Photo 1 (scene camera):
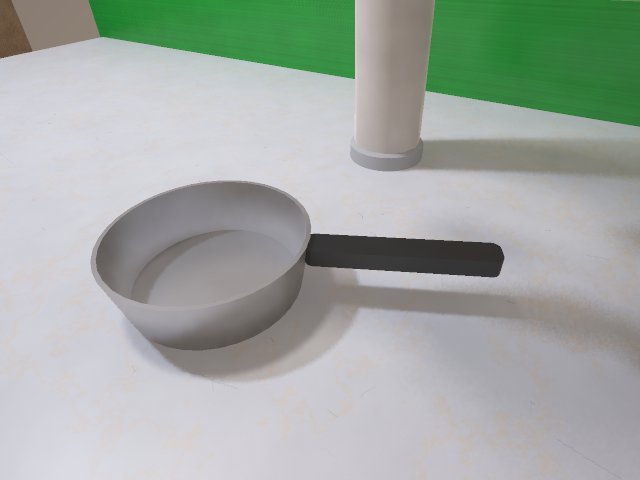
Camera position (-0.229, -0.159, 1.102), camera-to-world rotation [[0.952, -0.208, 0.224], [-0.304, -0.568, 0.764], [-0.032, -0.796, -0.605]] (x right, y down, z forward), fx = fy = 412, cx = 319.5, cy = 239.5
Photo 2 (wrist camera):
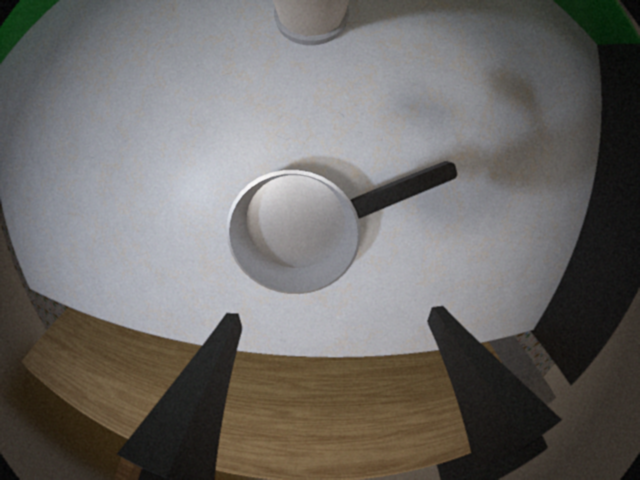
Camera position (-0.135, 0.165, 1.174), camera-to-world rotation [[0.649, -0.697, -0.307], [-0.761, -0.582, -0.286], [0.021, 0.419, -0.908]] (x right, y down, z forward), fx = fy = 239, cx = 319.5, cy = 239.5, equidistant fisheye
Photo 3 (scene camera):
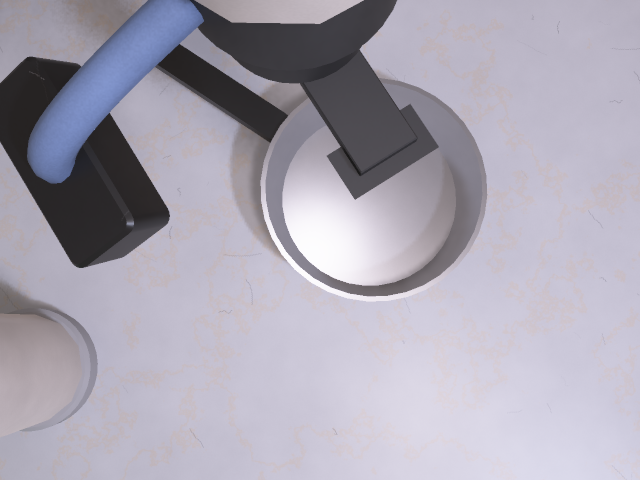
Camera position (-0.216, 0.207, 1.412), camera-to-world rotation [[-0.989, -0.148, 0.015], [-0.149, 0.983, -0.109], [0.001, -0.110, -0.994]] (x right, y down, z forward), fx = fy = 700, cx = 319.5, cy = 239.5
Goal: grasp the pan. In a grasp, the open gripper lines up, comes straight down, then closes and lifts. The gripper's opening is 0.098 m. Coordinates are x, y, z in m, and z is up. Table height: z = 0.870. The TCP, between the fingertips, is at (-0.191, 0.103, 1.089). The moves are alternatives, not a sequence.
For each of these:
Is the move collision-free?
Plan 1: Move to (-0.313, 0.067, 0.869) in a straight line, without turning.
No
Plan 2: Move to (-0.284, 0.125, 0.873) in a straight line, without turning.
No
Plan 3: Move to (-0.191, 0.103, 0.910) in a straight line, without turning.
No
